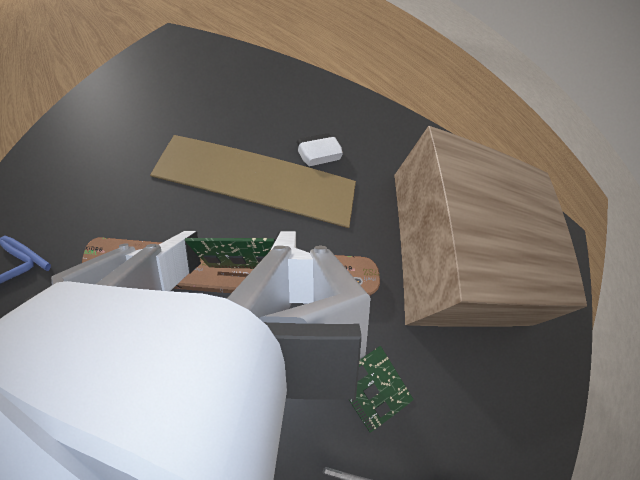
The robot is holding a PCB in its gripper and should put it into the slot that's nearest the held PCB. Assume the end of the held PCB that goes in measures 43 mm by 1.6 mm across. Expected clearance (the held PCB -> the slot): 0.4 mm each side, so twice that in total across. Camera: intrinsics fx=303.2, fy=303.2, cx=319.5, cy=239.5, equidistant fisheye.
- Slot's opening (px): (254, 275)
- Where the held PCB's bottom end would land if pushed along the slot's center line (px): (245, 274)
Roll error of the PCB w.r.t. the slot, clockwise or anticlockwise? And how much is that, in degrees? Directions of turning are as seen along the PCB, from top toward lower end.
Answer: Clockwise, 2 degrees
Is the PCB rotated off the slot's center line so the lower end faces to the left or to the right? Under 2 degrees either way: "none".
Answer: Right
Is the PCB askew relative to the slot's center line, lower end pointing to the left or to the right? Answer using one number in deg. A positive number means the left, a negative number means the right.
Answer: -14
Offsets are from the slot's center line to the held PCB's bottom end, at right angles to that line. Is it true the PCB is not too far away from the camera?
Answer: No
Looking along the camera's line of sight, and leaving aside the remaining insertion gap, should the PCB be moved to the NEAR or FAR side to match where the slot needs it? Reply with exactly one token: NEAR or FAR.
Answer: NEAR
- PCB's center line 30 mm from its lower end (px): (230, 244)
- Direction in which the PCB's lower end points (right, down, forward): [0.01, 0.43, 0.90]
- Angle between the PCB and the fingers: 42 degrees
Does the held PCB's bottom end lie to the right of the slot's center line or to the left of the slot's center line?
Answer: Left
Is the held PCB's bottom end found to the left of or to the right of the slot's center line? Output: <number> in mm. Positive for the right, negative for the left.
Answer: -5.1
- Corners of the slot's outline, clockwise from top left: (217, 271), (290, 276), (290, 280), (217, 275)
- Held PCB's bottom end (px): (245, 267)
